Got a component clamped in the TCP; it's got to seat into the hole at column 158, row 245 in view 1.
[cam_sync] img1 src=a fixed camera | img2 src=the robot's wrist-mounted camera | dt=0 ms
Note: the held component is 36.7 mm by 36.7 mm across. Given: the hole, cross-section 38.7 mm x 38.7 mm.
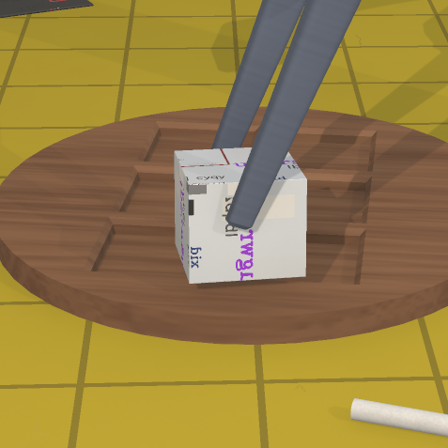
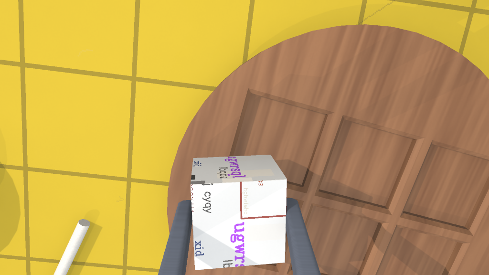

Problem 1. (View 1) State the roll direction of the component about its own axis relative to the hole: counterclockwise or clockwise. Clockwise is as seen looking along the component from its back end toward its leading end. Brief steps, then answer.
Across its leading end, its midline runs from (182, 263) to (294, 256)
Matched to the hole, that would run from (182, 257) to (295, 262)
So it's rolled about 16° counterclockwise
Answer: counterclockwise
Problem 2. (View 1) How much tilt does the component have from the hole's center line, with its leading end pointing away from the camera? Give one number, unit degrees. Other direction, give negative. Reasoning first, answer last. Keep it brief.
Leading end at (238, 259)
30 mm back along its center line: (238, 170)
If it were straight, that would be at (238, 174)
The difference has a component of 3.4 px away from the camera
At about 1.22 px/mm, that's 3.4 / 1.22 = 2.8 mm
Its back end leans asin(2.8 / 30) = 5° that way, so its leading end points towards the camera
Answer: -5
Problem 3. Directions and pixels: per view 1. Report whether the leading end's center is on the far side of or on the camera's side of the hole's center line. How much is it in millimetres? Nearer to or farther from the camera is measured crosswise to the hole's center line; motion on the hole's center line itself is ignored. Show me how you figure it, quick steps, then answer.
View 1: leading end at (238, 259), hole at (158, 245)
View 2: leading end at (233, 192), hole at (278, 143)
Let g be the gap along the axis, d the offset away from view 1's camera, and s the offset to the right in view 1
s ≈ 26.2 mm
In view 1 it looks -5.4 mm out along the axis: 0.9 g + 0.43 d - 0.01 s = -5.4
In view 2 it looks -30.9 mm across the axis (right is positive): 0.81 d - 0.59 s = -30.9
Solving: g = 3.4 mm, d = -19.1 mm
Answer: 19.1 mm to the camera's side
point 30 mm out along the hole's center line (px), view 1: (156, 162)
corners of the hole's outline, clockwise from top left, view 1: (112, 219), (223, 224), (207, 274), (89, 268)
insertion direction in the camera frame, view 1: [-0.01, 0.94, 0.35]
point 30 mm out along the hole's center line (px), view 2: (288, 161)
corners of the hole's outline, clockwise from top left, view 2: (251, 93), (329, 115), (304, 188), (229, 169)
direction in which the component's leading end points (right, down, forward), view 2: [-0.12, -0.24, 0.96]
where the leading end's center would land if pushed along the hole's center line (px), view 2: (233, 189)
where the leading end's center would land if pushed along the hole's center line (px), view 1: (238, 269)
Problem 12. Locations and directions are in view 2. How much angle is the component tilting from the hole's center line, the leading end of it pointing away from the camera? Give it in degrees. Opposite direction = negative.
-2
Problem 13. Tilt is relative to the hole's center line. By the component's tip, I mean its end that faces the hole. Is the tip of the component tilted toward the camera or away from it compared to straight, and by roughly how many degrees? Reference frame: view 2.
Toward the camera, 2°
